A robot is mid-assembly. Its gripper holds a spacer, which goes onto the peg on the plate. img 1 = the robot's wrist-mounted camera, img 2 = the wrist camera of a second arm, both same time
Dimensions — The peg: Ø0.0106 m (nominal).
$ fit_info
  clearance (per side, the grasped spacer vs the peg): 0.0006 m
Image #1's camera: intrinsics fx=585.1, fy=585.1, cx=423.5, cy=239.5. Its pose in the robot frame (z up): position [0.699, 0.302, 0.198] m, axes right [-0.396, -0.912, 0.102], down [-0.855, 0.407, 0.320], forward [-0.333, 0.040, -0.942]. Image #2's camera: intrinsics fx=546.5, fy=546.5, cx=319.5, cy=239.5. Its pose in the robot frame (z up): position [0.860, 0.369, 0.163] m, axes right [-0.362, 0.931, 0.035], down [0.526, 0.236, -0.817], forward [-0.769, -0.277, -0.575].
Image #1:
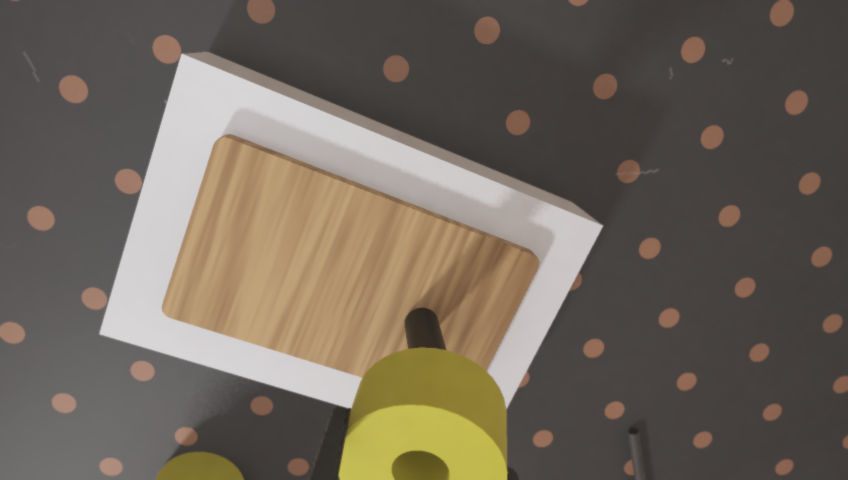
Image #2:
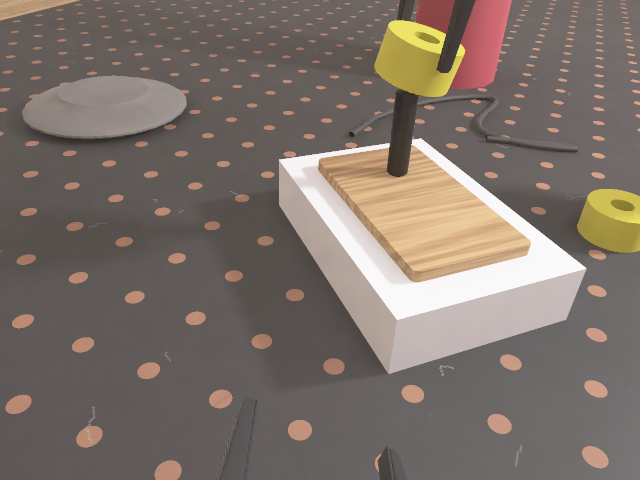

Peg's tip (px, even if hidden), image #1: [438, 402]
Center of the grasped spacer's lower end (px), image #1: [430, 409]
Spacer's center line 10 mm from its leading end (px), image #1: [425, 441]
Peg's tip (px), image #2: [407, 88]
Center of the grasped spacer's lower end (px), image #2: [410, 78]
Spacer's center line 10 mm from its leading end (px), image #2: [419, 56]
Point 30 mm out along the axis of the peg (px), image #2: [416, 20]
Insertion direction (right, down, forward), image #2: [-0.04, 0.82, 0.58]
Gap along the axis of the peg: 6 mm
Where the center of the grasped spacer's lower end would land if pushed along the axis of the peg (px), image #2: [409, 91]
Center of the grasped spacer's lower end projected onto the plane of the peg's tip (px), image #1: [427, 393]

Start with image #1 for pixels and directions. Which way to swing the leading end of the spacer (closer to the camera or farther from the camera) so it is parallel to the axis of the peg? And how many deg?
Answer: 4.5° farther

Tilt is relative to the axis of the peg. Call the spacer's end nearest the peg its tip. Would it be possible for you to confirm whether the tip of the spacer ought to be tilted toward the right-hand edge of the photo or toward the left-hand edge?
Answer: It ought to be tilted toward the left-hand edge.

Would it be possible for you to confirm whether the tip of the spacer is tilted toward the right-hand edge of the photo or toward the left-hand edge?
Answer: It is tilted toward the right-hand edge.

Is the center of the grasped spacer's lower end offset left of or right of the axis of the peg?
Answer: Left

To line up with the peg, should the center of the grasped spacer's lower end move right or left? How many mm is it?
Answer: 2 mm right

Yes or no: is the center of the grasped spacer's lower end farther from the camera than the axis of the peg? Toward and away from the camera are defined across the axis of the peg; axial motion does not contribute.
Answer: No
